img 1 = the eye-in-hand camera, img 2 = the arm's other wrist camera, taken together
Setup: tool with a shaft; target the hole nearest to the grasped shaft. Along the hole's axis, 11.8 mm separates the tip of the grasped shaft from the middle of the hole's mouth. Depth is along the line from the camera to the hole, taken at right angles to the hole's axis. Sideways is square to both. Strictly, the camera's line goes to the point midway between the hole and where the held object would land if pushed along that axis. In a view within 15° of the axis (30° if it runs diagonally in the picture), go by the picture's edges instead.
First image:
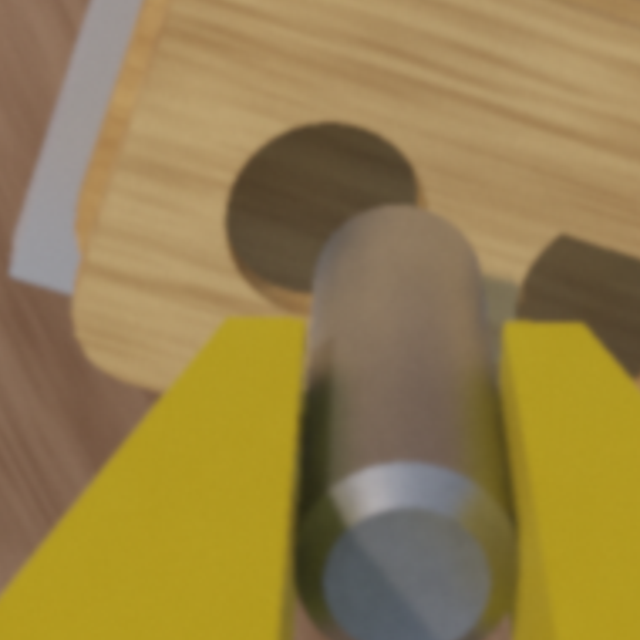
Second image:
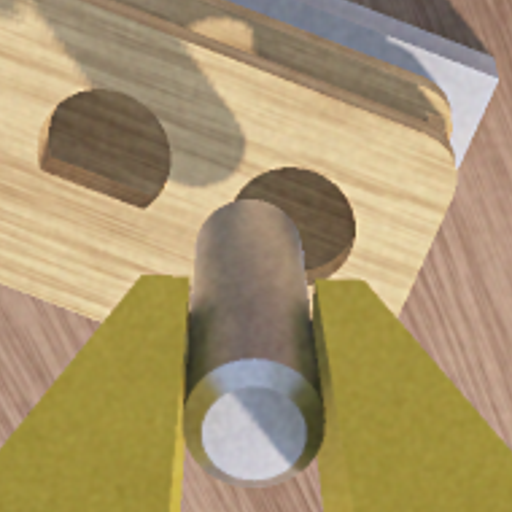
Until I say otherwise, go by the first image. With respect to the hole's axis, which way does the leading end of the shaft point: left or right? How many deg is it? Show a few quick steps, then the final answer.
Leading end at [398, 277]
50 mm back along its center line: [405, 542]
If it were straight, that would be at [500, 521]
The difference has a component of 96.2 px left
At about 15.75 px/mm, that's 96.2 / 15.75 = 6.1 mm
Its rear end leans asin(6.1 / 50) = 7° that way, so its leading end points right
So: right, 7 degrees

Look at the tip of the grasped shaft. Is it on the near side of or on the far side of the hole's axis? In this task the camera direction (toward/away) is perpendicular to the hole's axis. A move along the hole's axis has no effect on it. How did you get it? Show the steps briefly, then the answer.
The first image: leading end at [398, 277], hole at [326, 221]
The second image: leading end at [248, 244], hole at [291, 228]
Let g be the gap along the axis, d the offset away from the first image's camera, and s the offset to the right in the first image
s ≈ 4.0 mm
In the first image it looks 6.5 mm out along the axis: 0.3 g + 0.95 d - 0.03 s = 6.5
In the second image it looks 3.5 mm out along the axis: 0.35 g - 0.8 d + 0.49 s = 3.5
Solving: g = 11.8 mm, d = 3.2 mm
So: far side

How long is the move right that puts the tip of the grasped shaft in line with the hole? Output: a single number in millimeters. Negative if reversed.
-4.0

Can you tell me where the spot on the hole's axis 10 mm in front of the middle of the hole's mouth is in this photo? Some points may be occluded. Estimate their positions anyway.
[338, 254]

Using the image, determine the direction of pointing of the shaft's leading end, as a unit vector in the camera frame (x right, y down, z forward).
[0.01, -0.35, 0.94]

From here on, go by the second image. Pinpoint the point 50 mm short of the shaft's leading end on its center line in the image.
[253, 409]

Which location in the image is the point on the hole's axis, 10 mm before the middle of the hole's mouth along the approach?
[285, 253]

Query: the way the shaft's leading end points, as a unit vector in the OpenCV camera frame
[0.01, -0.35, 0.94]

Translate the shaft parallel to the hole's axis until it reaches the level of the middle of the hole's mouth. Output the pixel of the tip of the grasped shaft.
[257, 215]

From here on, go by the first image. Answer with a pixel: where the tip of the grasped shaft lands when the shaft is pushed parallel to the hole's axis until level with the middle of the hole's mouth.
[380, 237]

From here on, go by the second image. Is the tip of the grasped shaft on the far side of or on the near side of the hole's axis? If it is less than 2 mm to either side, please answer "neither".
neither

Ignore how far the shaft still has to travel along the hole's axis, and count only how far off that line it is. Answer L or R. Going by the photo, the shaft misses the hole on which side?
L

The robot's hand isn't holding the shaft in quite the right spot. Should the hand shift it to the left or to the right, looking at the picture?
It should shift it to the right.
